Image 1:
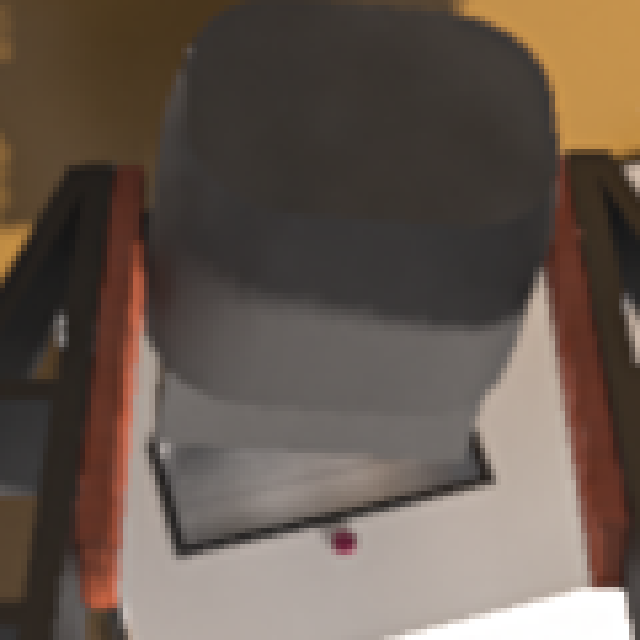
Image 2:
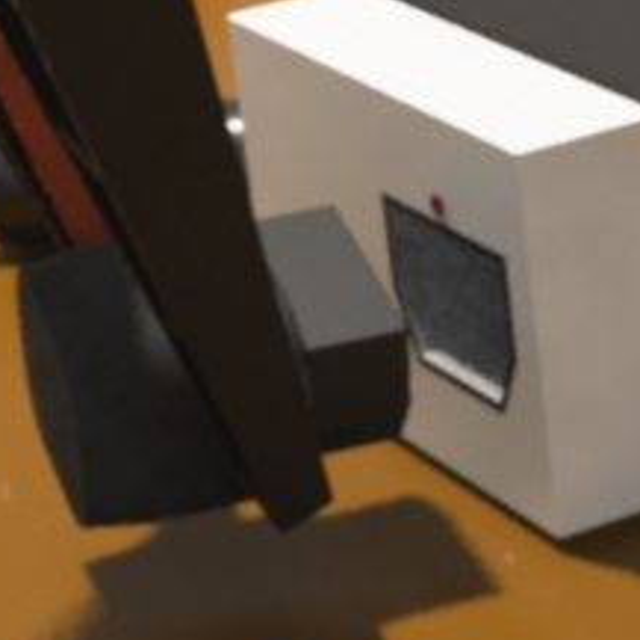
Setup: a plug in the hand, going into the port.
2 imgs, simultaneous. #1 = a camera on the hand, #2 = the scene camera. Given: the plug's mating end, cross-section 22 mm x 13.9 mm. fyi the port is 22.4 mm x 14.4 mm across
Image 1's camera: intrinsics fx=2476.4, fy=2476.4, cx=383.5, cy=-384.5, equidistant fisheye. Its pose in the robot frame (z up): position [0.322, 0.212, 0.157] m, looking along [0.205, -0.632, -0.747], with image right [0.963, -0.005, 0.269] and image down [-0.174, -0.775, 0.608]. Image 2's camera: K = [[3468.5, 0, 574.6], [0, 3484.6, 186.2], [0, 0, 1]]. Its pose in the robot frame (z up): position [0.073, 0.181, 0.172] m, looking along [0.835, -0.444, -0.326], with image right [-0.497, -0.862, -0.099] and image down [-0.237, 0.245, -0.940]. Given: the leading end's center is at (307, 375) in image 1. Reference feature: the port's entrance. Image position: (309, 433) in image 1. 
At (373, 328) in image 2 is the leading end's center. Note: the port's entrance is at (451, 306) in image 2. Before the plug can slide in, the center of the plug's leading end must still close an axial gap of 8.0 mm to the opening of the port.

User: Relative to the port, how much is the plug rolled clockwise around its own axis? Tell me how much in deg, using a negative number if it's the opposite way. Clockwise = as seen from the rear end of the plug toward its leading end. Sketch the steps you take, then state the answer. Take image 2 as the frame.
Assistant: Across its leading end, its midline runs from (370, 264) to (376, 392)
Matched to the port, that would run from (365, 256) to (381, 399)
So it's rolled about 14° clockwise
So: +14
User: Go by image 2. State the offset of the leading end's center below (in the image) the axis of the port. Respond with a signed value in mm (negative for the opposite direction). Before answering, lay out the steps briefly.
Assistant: Leading end at (373, 328), port at (451, 306)
Gap along the axis ≈ 8.0 mm
Pushed straight in, it lands at (450, 305)
Its miss has a component of 0.6 px toward the top of the picture
Scale that way ≈ 10.92 px/mm
Offset = 0.6 / 10.92 = 0.1 mm
So: -0.1
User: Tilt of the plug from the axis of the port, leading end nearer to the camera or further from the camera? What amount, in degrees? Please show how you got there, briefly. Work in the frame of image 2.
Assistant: If it were straight, the plug would be seen about 67° from end-on
It's seen about 76° from end-on
Its rear end leans 76 - 67 = 9° further from the camera, so its leading end points nearer to the camera
So: 9 deg nearer
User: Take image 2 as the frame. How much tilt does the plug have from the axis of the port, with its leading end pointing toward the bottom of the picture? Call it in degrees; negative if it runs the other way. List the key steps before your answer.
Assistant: Leading end at (373, 328)
30 mm back along its center line: (50, 397)
If it were straight, that would be at (67, 419)
The difference has a component of 26.5 px toward the top of the picture
At about 11.45 px/mm, that's 26.5 / 11.45 = 2.3 mm
Its rear end leans asin(2.3 / 30) = 4° that way, so its leading end points toward the bottom of the picture
So: +4
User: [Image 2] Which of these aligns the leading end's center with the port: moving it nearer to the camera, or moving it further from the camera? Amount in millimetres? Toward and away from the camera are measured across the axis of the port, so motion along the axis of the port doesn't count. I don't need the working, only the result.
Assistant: 0.0 mm
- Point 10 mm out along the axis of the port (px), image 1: (305, 360)
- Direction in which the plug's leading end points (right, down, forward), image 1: [-0.16, 0.79, 0.60]
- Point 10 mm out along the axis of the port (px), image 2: (354, 335)
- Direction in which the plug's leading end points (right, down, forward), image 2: [0.94, -0.19, 0.30]
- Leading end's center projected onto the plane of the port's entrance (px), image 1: (310, 433)
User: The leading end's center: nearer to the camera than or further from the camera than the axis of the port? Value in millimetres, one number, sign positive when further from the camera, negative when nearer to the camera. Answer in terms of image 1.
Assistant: 0.0
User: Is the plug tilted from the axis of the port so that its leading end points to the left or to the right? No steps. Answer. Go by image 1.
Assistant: Left
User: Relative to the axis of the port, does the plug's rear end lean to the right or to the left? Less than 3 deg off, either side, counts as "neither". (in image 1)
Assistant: Right
